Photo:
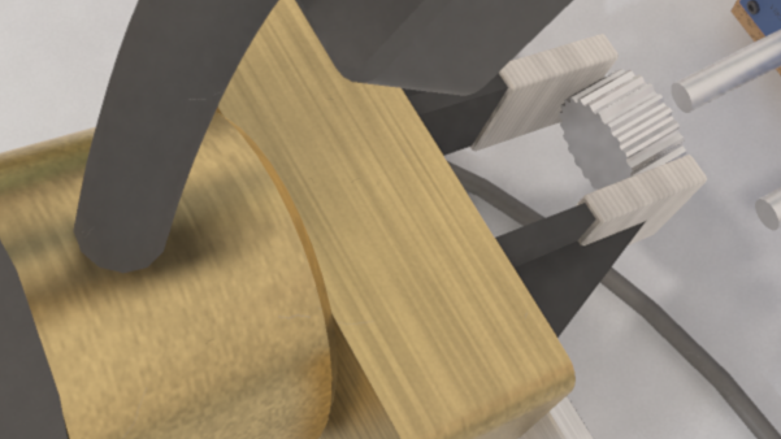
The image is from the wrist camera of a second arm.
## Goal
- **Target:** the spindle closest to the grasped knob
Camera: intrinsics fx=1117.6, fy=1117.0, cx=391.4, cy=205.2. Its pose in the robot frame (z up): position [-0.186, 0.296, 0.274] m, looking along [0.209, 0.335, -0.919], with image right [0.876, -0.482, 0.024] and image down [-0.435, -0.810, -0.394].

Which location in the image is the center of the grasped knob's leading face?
[645, 123]

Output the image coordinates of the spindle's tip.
[681, 97]

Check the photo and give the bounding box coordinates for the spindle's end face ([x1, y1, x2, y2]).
[671, 82, 692, 113]

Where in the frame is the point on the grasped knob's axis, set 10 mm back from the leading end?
[610, 143]

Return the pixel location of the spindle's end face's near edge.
[688, 94]

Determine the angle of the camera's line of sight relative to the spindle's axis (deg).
63 degrees

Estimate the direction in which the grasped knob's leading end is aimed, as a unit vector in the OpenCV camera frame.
[0.85, -0.48, 0.22]

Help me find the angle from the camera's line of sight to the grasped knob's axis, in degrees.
64 degrees

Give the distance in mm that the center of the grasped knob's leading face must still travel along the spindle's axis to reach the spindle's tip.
8.8 mm

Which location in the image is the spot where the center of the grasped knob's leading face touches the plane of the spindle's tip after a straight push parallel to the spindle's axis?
[677, 107]

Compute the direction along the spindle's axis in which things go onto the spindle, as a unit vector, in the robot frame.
[1.00, 0.00, 0.00]

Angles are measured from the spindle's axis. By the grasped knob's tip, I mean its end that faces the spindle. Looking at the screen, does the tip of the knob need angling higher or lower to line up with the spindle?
Lower

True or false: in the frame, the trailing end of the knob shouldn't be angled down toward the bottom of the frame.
True

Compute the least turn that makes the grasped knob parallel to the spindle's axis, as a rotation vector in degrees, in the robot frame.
[0, 0, -3]

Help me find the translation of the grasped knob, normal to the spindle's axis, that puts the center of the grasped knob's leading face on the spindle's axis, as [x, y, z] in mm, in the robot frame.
[0.0, 0.3, 4.3]

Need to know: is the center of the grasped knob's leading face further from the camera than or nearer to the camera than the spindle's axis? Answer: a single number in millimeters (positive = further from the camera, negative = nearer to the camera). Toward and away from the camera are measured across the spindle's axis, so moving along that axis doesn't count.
4.0

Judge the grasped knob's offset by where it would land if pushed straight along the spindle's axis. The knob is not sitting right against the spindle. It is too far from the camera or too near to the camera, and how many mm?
Too far from the camera, by 4.0 mm.

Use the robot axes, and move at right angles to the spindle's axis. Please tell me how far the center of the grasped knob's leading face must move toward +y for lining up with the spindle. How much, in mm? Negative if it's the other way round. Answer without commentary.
0.3

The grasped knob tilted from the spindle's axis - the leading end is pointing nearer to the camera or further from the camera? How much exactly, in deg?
Further, 1 degree

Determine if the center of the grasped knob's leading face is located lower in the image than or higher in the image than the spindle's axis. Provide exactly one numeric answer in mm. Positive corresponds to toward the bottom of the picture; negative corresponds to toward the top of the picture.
1.6

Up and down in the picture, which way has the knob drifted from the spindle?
Down
